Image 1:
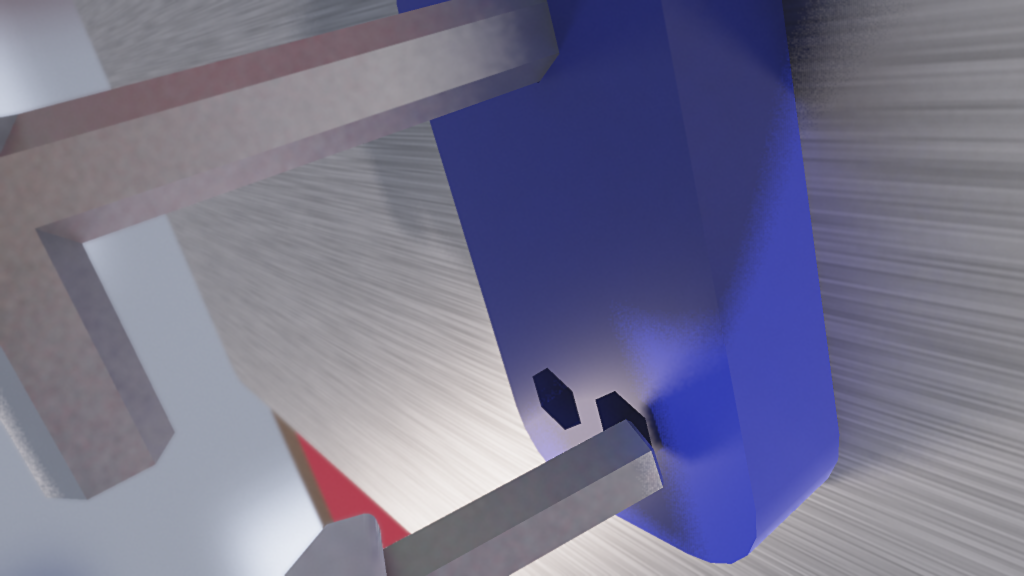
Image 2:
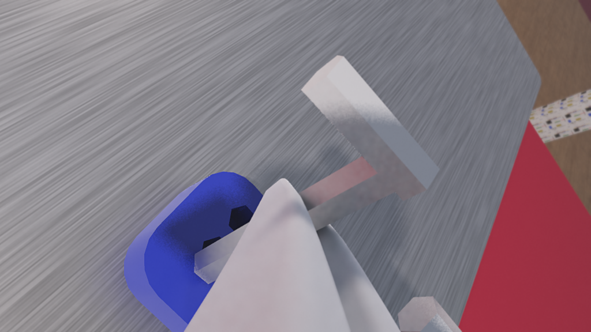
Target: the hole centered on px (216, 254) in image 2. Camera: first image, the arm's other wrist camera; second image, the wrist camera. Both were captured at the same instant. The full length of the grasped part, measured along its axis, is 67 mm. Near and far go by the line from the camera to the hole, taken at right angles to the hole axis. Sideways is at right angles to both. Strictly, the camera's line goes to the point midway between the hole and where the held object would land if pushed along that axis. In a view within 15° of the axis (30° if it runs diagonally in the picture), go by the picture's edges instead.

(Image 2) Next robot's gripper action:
Swing the grasped part's rear end 10.1° down in the image and 10.2° closer to the camera, pivoting on its tip. Twist it 4.6° clockwise, as seen from its rear end. Shift the grasped part 2.7 mm up in the image and 4.6 mm farther from the camera. Then slide it straight in.
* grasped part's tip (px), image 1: (641, 453)
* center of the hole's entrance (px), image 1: (623, 425)
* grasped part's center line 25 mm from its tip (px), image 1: (450, 558)
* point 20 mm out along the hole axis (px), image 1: (499, 515)
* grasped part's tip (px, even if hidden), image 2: (207, 266)
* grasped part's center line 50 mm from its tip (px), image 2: (349, 189)
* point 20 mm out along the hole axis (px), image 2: (254, 244)
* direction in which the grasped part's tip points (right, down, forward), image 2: [-0.68, 0.44, 0.58]
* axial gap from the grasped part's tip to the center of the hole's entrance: 2.5 mm
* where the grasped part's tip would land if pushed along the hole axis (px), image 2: (202, 267)
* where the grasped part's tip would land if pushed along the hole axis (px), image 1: (656, 442)
